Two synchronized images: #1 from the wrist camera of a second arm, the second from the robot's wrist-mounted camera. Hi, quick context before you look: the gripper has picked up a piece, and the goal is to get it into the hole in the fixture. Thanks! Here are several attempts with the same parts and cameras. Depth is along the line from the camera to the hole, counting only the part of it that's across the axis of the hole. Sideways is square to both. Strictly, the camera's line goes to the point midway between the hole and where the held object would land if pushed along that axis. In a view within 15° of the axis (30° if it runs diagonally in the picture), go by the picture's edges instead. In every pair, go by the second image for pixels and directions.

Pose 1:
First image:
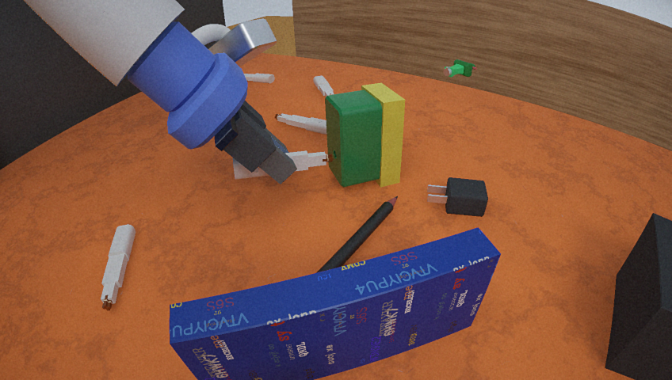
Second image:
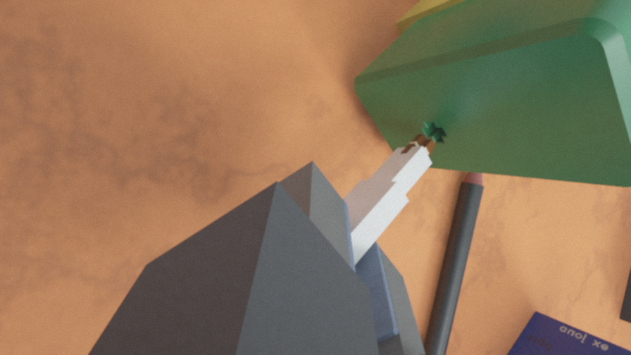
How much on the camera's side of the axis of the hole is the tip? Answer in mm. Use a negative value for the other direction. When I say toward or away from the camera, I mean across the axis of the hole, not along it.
-2.0
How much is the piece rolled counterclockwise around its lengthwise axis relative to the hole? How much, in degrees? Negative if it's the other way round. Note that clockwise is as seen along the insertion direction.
+1
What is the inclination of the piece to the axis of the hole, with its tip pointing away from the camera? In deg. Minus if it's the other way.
+6
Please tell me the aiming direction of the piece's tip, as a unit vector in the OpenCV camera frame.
[0.66, -0.64, 0.38]

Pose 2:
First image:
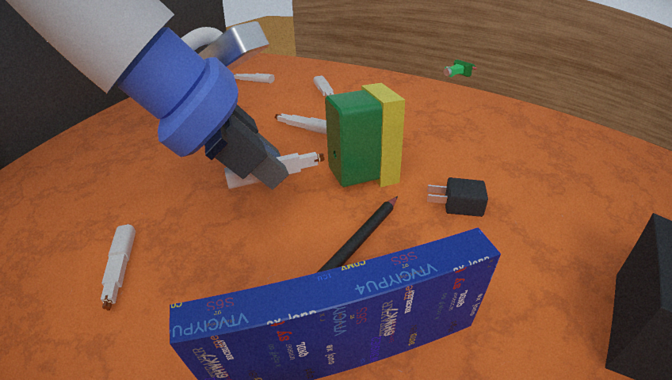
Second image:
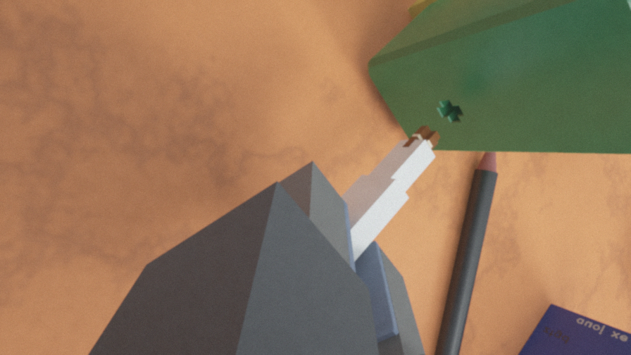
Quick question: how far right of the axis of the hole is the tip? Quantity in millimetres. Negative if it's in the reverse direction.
0.0
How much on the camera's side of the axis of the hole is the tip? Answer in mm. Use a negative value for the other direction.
0.0
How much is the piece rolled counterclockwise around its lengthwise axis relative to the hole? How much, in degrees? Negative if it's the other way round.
0
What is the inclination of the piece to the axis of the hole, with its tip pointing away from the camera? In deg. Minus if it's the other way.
0
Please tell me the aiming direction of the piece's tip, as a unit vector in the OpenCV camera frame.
[0.67, -0.68, 0.29]

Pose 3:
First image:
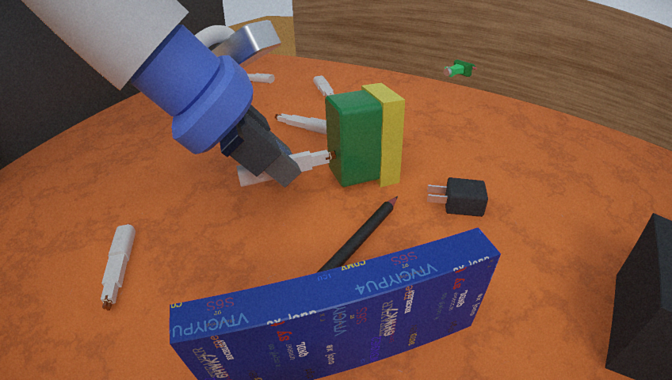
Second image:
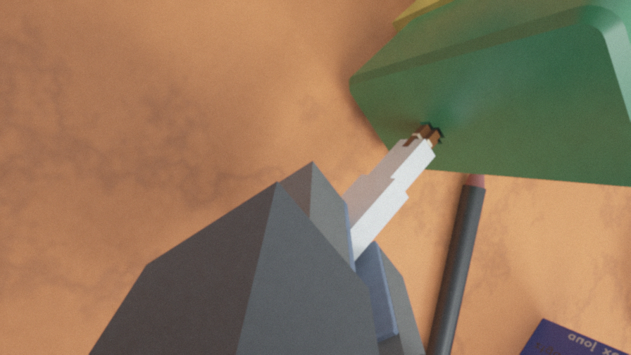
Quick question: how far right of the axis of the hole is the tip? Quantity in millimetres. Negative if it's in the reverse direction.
-0.2
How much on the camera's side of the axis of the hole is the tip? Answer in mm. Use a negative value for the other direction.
-0.2
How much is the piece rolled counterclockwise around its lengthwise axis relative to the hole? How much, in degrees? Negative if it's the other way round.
0
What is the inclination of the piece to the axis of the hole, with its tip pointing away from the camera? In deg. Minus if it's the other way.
0
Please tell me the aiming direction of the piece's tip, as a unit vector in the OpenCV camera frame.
[0.67, -0.68, 0.29]

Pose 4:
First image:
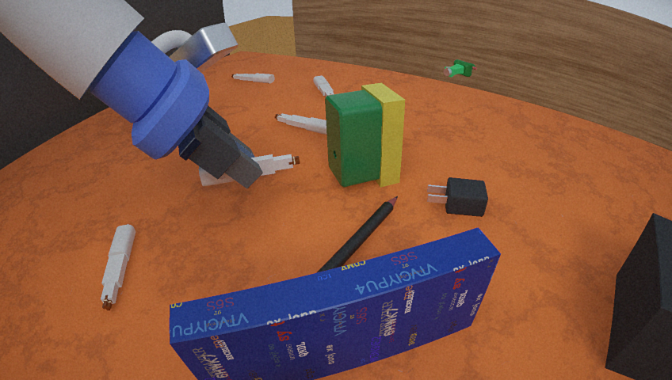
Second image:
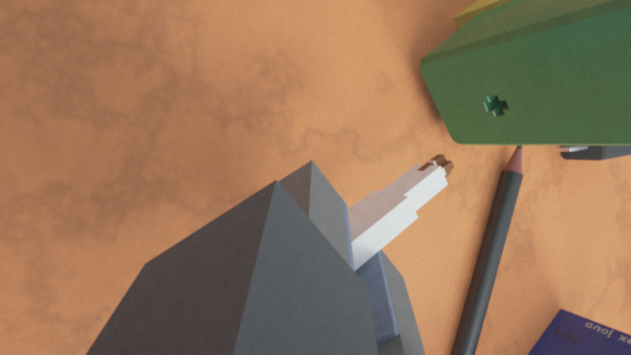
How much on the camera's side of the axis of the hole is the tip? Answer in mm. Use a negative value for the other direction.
+1.8
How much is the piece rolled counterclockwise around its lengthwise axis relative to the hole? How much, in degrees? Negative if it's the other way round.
0
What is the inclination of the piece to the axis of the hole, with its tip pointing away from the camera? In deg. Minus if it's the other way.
+4
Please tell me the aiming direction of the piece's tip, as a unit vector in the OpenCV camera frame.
[0.77, -0.52, 0.36]

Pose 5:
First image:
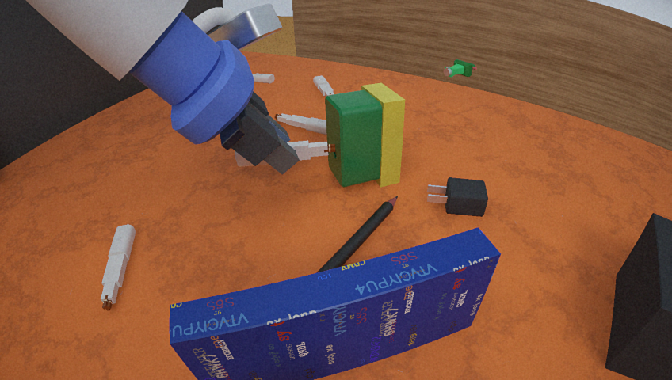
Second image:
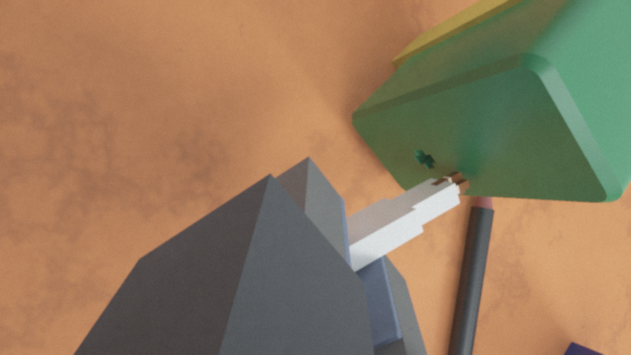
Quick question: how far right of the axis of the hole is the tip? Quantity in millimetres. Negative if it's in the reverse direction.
+11.5
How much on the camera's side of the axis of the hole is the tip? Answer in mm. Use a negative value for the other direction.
+5.2
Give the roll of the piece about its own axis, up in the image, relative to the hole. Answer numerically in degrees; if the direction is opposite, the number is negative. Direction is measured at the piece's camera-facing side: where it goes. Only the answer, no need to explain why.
-7
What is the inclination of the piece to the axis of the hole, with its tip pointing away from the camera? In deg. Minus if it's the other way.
+7
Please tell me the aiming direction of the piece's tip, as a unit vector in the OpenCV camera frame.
[0.86, -0.40, 0.30]

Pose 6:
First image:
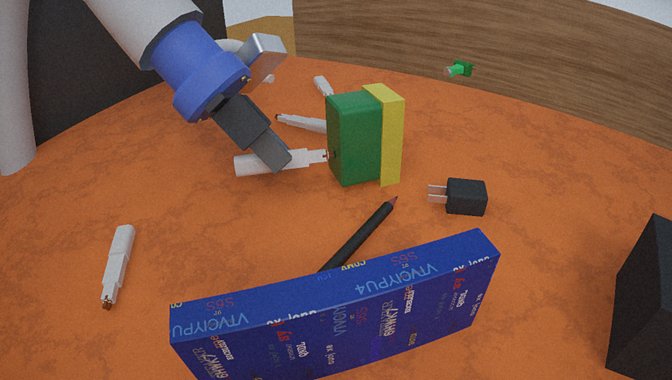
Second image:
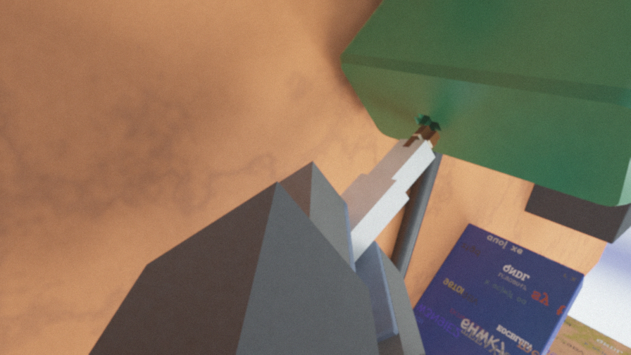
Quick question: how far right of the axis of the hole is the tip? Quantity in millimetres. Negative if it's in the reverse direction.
+2.1
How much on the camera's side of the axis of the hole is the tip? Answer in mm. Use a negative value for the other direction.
-0.3
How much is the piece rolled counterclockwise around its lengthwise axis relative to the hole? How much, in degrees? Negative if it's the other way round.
+17
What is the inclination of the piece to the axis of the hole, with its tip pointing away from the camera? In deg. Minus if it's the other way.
+9
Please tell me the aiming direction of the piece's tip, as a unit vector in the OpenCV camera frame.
[0.67, -0.68, 0.29]
